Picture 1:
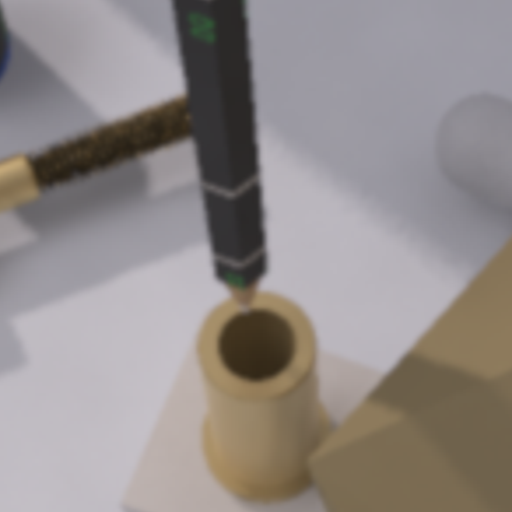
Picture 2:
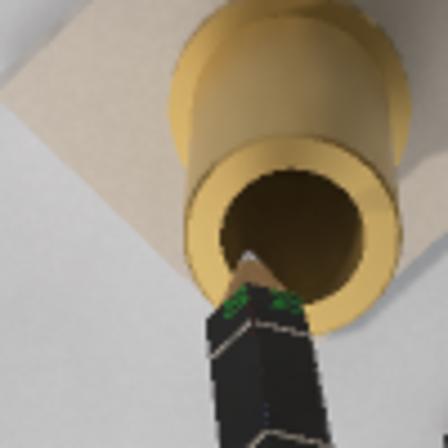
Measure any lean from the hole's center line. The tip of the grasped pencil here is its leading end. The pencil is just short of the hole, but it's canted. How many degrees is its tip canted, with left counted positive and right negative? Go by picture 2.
+3°

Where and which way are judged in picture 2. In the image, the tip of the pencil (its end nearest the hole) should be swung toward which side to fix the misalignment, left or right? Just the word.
right

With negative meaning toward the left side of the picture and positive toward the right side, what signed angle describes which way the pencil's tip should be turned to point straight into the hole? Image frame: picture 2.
+3°

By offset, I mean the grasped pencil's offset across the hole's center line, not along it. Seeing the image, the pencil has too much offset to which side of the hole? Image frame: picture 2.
The left
